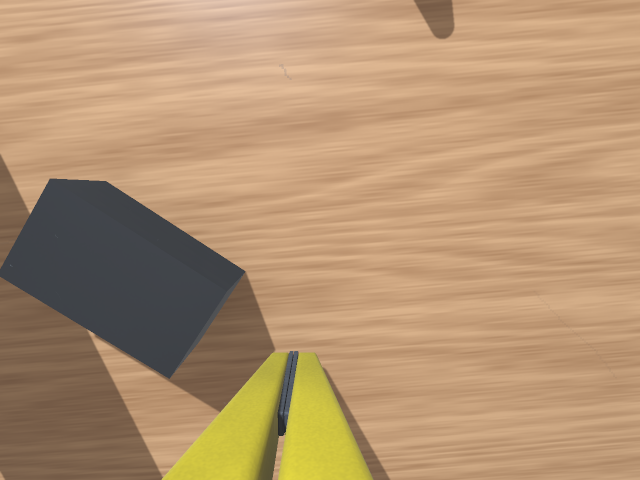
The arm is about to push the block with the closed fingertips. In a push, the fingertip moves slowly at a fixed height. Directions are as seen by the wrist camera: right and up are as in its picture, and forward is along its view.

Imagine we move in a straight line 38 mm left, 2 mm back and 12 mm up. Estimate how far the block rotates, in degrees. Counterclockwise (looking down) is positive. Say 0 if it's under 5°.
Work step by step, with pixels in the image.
The push goes from [294, 359] to [187, 327].
In the image, it goes mostly left.
The center of mass is at [135, 272]. Projected to the push's height, it's at [143, 269].
The push's line passes below the center of mass.
Pushing left, below the center of mass, turns it clockwise.
Answer: -16

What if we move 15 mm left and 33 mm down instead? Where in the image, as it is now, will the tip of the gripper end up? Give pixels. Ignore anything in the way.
[253, 450]
